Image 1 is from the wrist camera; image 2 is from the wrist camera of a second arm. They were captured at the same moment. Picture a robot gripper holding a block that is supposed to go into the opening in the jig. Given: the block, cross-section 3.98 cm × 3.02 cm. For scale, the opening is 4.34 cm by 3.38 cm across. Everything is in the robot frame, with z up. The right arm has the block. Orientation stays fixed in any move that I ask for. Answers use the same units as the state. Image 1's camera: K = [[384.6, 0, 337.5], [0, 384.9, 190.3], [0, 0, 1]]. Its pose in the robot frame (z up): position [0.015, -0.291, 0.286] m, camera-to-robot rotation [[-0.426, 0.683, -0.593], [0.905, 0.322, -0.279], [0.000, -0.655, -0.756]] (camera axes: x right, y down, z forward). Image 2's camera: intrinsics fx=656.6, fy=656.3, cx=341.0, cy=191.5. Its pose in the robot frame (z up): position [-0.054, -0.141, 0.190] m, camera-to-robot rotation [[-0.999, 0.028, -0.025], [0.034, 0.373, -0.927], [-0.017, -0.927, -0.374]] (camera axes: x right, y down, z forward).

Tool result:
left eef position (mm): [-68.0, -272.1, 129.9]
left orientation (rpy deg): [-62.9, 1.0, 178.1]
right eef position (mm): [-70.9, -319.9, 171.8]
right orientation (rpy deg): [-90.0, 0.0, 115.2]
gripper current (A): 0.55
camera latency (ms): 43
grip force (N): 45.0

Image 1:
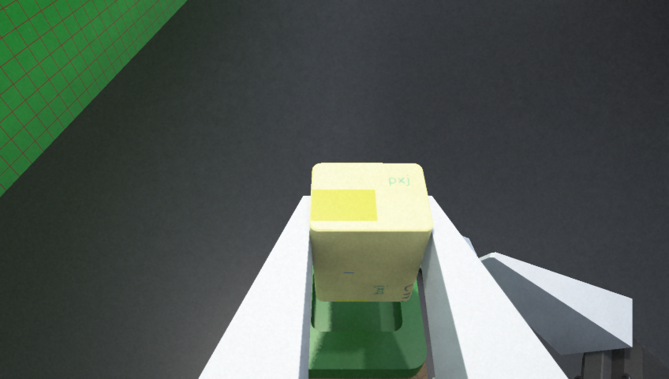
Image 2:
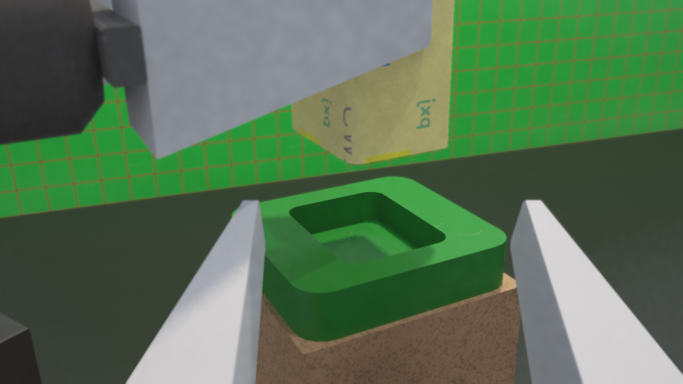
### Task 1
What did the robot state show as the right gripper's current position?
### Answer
[-70.9, -319.9, 171.8]

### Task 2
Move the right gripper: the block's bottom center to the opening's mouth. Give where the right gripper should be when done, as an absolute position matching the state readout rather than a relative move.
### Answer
[-70.1, -321.4, 144.6]

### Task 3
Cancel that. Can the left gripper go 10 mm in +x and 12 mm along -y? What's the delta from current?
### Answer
[10.0, -12.0, 0.0]
